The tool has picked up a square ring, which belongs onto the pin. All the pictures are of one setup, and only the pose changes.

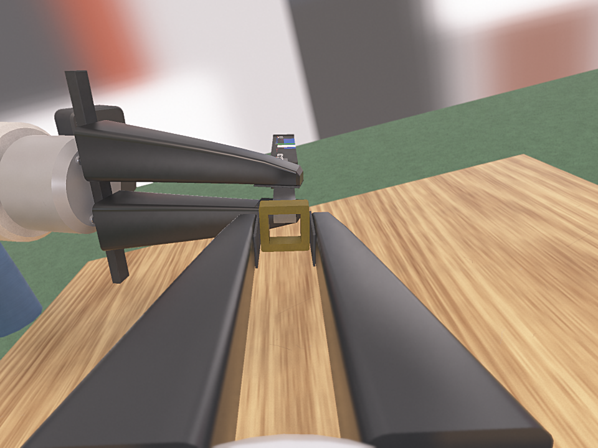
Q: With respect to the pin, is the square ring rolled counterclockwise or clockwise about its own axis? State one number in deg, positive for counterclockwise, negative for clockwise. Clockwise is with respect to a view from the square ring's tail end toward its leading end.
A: 0
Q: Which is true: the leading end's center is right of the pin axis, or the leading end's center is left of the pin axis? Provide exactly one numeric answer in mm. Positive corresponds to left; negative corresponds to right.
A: 0
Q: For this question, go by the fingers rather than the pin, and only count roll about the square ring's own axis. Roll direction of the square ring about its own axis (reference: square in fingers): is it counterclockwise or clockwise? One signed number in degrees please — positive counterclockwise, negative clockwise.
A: 0
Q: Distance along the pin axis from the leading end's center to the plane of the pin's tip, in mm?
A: 12 mm

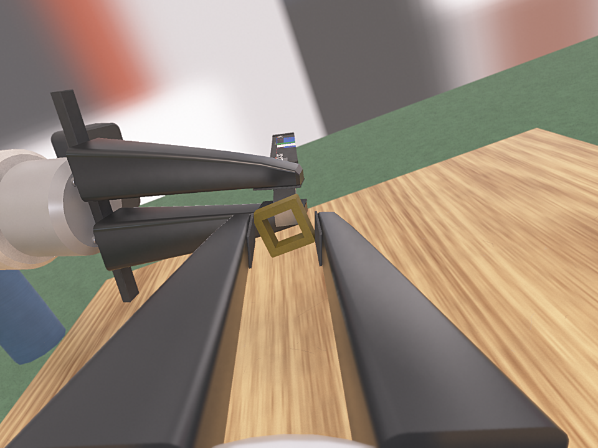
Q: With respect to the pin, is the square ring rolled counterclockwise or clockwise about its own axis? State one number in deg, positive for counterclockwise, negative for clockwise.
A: 18
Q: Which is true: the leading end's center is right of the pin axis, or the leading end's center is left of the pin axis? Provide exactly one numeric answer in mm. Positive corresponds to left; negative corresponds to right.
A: 0
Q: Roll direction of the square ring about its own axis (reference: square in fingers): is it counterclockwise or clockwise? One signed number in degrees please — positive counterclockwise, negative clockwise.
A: 23
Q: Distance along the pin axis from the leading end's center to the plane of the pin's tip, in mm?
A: 4 mm

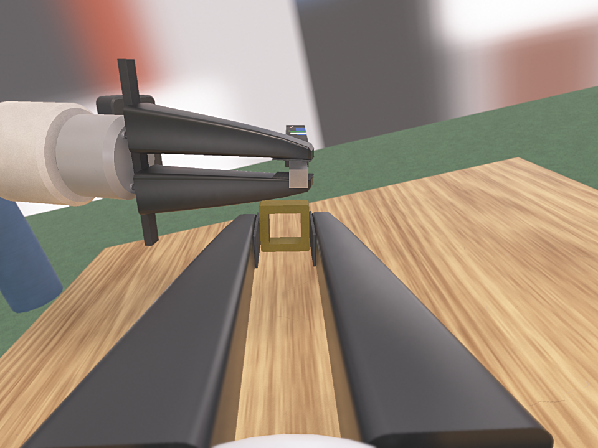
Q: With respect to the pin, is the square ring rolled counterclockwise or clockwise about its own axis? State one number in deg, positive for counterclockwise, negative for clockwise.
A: 1
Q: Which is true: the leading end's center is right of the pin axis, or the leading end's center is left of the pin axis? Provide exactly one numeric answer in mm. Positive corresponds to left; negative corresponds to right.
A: 7
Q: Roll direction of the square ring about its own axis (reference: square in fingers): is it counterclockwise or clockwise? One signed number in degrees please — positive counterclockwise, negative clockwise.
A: 0
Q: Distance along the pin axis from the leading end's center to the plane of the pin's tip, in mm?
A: 53 mm

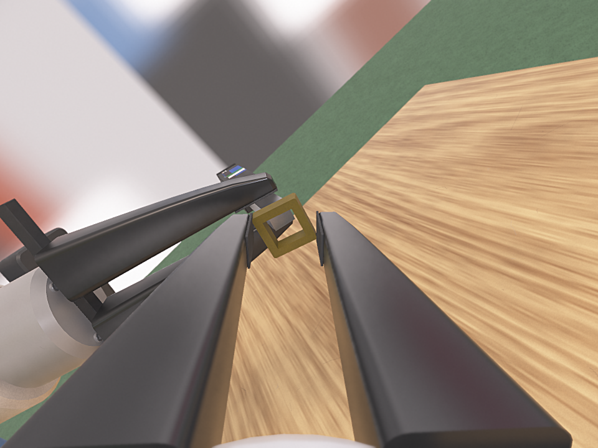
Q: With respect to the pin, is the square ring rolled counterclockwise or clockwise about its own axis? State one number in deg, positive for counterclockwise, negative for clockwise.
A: 0
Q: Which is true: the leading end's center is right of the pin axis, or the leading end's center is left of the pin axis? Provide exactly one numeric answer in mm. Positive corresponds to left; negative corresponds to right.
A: 0
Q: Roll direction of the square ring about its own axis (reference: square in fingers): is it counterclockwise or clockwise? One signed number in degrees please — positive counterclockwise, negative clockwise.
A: 26
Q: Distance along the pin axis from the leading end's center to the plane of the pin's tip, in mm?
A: 6 mm

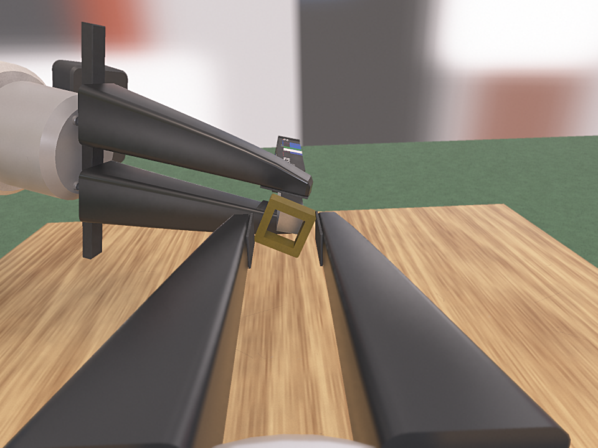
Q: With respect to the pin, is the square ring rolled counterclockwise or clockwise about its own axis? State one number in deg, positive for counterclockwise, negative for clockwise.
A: -11
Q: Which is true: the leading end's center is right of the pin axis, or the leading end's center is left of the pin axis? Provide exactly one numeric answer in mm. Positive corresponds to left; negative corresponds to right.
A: 2
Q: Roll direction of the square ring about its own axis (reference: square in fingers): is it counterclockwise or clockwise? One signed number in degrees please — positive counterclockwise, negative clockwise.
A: -23
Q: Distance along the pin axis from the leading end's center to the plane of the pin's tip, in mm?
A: 1 mm

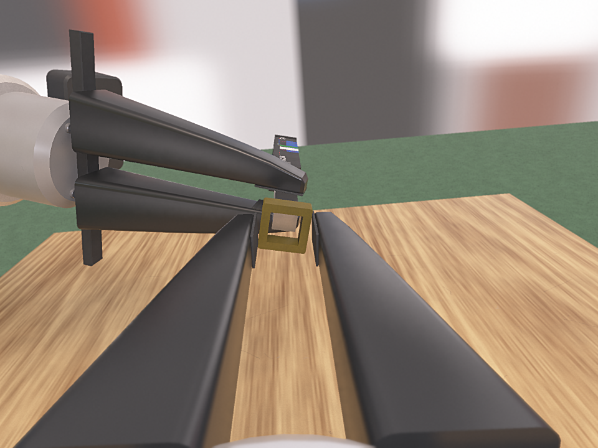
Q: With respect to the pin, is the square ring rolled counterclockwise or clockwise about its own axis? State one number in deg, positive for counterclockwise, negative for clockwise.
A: 0
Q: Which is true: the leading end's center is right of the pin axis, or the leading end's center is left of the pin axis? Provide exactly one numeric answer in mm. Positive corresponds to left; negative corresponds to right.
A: 0
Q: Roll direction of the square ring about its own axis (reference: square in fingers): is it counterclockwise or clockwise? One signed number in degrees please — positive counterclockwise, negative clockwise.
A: -10
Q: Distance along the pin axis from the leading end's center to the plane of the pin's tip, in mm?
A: 0 mm
